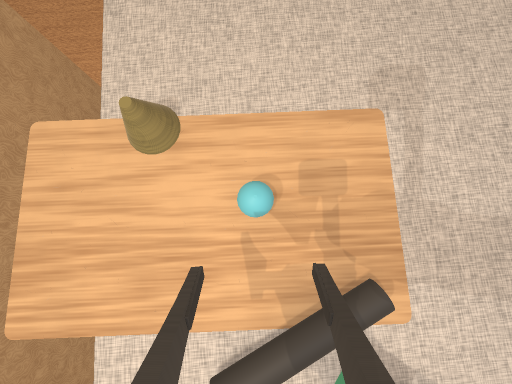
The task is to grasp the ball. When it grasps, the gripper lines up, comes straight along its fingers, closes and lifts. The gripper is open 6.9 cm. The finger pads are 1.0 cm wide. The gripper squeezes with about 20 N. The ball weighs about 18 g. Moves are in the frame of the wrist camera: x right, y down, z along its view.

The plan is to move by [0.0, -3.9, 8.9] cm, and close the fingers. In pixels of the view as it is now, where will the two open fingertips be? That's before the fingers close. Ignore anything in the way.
[224, 202] and [289, 200]

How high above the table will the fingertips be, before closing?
2.1 cm

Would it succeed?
Yes.

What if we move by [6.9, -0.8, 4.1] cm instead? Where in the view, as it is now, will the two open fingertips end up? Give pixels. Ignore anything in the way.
[299, 243] and [382, 241]

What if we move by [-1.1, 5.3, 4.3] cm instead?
[203, 315] and [286, 313]

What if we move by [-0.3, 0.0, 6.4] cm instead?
[217, 245] and [291, 243]

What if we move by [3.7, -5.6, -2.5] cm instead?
[263, 181] and [396, 178]

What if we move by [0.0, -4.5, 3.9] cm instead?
[215, 198] and [299, 196]

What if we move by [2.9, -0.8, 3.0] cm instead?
[250, 247] and [339, 244]

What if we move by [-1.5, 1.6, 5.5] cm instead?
[201, 266] and [279, 264]
